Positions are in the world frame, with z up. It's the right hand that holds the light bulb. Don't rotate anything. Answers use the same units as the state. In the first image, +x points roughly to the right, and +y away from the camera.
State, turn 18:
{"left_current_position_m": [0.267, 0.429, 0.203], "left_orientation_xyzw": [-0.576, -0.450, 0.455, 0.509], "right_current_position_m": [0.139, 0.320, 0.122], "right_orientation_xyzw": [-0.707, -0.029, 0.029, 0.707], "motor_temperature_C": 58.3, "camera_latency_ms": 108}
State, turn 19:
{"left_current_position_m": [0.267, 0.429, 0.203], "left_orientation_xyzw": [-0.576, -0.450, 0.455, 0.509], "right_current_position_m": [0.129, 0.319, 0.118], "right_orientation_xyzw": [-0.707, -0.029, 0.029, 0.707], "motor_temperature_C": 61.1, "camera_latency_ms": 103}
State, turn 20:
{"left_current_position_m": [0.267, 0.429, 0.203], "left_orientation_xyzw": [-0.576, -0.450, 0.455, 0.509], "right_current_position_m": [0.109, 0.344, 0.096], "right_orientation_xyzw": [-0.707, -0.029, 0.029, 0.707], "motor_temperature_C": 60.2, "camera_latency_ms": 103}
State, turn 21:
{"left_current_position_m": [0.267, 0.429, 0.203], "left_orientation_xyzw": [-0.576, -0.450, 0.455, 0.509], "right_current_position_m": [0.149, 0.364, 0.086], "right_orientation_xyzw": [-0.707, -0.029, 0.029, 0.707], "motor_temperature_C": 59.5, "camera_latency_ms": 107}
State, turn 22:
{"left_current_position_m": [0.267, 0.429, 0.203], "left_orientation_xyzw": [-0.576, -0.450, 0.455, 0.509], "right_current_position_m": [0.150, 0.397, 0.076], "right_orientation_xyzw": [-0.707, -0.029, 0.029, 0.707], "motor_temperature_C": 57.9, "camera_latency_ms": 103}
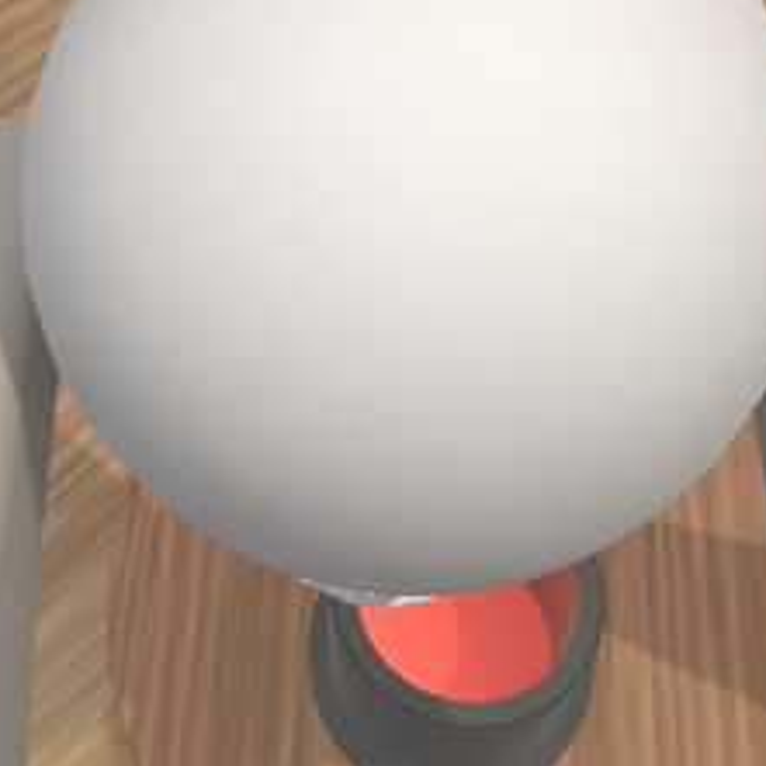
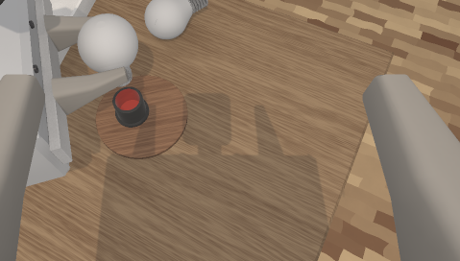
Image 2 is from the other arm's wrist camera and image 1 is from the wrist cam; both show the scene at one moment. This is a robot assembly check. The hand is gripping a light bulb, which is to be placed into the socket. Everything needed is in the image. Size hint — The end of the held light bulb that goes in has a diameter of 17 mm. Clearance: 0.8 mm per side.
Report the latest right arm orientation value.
[-0.707, -0.029, 0.029, 0.707]

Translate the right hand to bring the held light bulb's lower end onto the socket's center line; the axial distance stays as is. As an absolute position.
[0.158, 0.397, 0.076]

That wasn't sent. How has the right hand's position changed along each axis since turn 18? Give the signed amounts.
[0.011, 0.077, -0.046]
